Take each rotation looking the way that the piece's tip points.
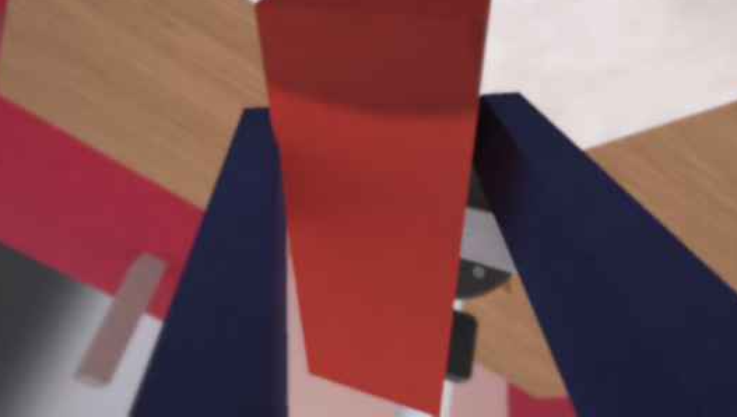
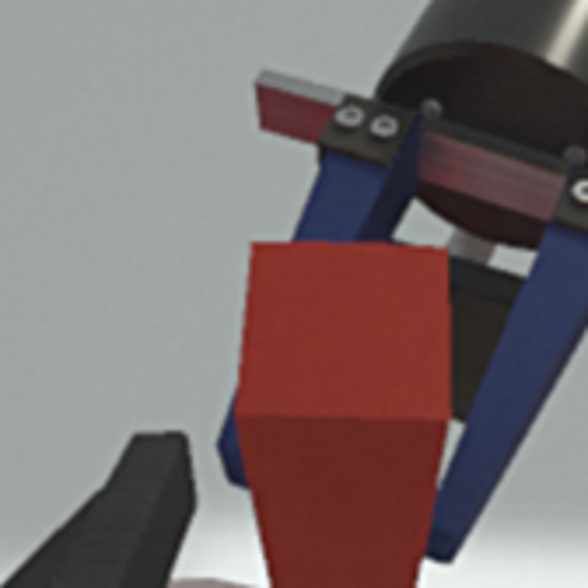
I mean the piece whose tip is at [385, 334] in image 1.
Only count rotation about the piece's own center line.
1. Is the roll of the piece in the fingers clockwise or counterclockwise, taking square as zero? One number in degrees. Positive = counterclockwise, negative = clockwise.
-22
